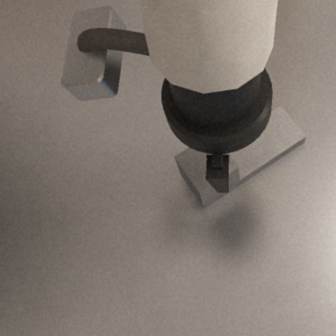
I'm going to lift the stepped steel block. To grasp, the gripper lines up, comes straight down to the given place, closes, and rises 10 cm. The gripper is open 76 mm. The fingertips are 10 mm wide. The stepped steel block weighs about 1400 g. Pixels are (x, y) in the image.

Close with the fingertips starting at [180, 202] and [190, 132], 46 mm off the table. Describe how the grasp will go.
It slips out as the fingers close.
